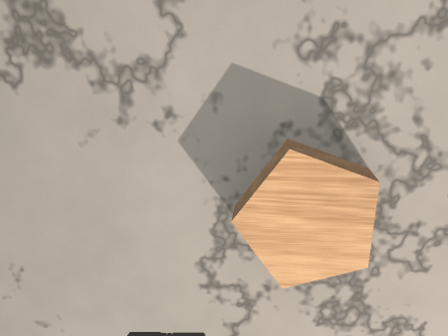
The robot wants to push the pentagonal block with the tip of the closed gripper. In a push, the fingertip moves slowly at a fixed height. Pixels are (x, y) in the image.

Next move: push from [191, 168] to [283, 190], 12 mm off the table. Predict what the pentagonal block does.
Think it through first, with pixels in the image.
In the image, it goes mostly right.
The center of mass is at [308, 215].
The push's line passes above the center of mass.
Pushing right, above the center of mass, turns it clockwise.
Answer: It slides, and turns clockwise by about 10° (seen from above).
